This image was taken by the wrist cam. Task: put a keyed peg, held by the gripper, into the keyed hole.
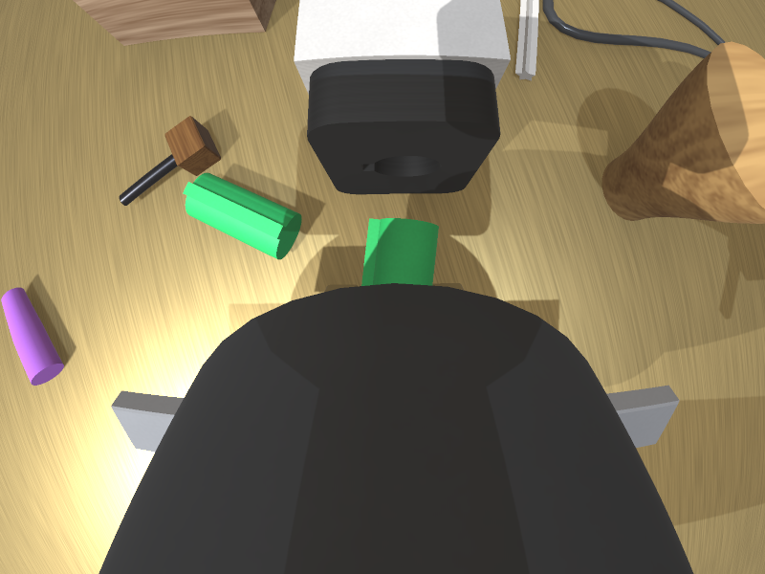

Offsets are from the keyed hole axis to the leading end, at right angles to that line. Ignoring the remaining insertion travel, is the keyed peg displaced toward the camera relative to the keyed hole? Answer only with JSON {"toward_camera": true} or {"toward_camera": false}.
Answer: {"toward_camera": false}
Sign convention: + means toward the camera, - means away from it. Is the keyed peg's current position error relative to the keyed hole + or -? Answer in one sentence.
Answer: The error is -.
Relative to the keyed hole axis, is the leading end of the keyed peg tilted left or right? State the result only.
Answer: right
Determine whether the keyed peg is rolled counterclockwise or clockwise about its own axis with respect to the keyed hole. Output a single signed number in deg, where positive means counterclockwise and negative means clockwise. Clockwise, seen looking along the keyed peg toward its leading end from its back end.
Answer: 0
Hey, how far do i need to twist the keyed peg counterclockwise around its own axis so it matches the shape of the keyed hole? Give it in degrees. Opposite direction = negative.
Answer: 0
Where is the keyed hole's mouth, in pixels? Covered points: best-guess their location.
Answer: (406, 167)
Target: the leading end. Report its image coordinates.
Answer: (409, 223)
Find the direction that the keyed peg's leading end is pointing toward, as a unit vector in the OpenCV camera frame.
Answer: [0.11, -0.99, -0.01]
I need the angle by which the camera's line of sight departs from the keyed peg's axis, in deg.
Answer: 81
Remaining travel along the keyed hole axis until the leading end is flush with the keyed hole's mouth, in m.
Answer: 0.0150 m
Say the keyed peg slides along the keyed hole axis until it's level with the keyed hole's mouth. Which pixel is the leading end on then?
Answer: (407, 174)
